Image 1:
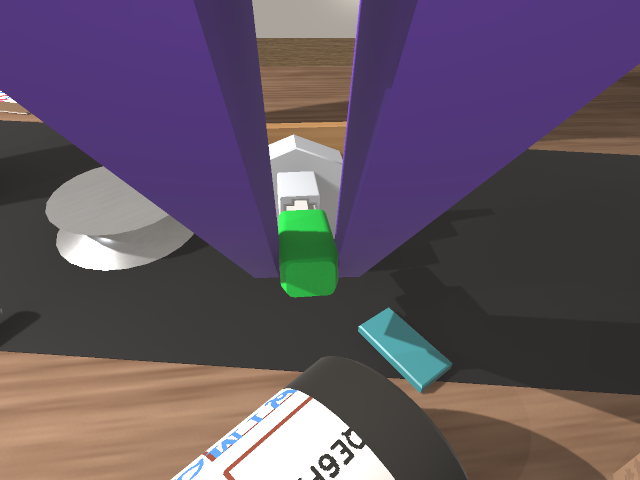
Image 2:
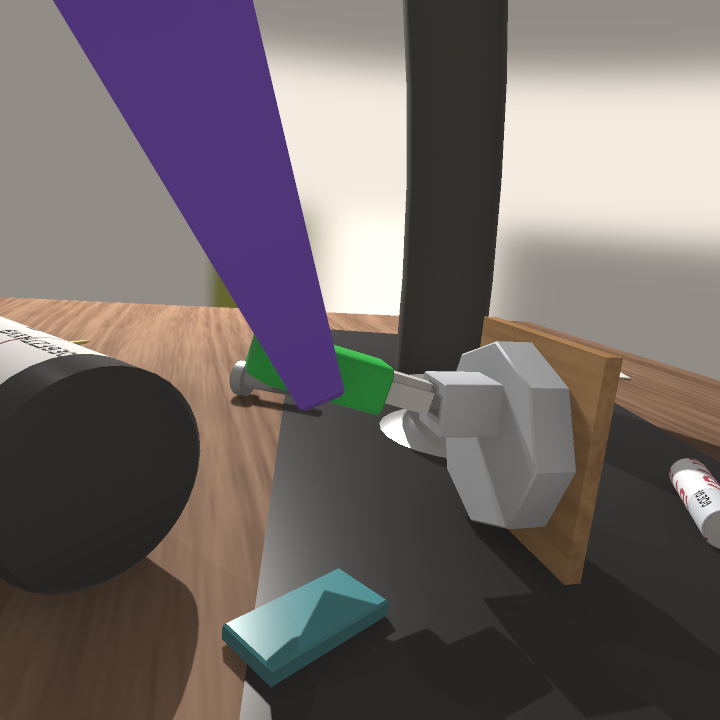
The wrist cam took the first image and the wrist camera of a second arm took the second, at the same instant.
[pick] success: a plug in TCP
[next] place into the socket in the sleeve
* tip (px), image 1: (300, 212)
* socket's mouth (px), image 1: (300, 211)
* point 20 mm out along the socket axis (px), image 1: (305, 242)
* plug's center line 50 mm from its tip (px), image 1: (309, 272)
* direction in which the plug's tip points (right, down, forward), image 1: [-0.10, -0.42, 0.90]
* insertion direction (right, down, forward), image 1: [-0.13, -0.64, 0.76]
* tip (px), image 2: (424, 399)
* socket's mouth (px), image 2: (431, 403)
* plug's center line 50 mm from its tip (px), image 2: (266, 353)
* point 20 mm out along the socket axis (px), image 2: (369, 403)
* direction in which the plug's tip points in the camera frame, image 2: [0.92, 0.28, 0.29]
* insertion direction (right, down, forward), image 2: [0.96, 0.02, 0.29]
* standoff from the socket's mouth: 3 mm
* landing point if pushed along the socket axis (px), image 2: (432, 399)
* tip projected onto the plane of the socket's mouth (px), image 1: (300, 209)
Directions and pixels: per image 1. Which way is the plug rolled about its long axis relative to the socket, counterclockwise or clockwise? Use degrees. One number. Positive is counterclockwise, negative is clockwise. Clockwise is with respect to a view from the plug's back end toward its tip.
0.8
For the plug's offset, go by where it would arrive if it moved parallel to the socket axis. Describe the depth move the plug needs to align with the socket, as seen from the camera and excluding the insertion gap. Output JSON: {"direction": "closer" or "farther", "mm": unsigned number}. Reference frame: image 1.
{"direction": "farther", "mm": 1}
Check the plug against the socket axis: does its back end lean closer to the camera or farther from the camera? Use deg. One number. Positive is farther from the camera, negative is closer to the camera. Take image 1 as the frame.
-14.8
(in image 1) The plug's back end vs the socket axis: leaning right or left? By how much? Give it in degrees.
left, 0.3 degrees
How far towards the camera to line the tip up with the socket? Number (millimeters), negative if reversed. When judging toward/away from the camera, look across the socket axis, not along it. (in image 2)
0
